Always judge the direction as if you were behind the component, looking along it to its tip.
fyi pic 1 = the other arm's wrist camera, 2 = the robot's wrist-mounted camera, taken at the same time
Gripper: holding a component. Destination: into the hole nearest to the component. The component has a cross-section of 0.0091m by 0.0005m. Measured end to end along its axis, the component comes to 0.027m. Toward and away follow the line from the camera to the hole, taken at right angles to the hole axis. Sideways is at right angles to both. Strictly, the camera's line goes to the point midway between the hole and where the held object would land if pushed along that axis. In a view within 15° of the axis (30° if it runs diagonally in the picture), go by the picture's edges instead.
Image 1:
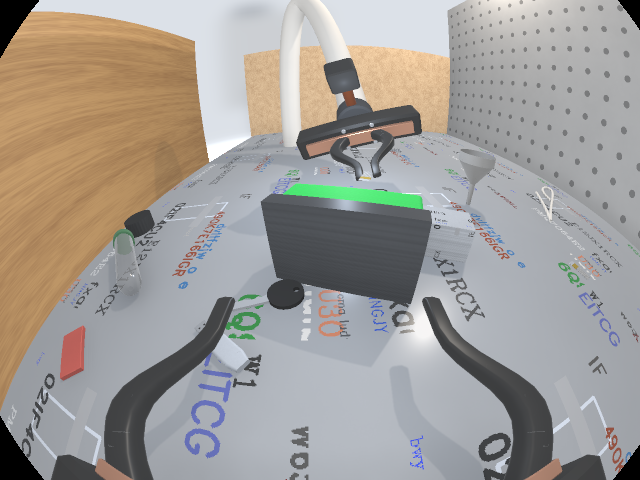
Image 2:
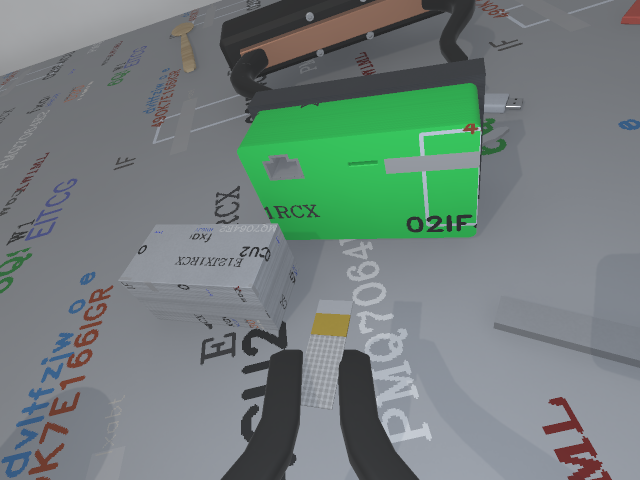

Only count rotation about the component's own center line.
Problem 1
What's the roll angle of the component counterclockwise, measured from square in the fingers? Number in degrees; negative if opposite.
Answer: 16

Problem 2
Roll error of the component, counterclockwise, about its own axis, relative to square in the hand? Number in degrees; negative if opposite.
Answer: 16
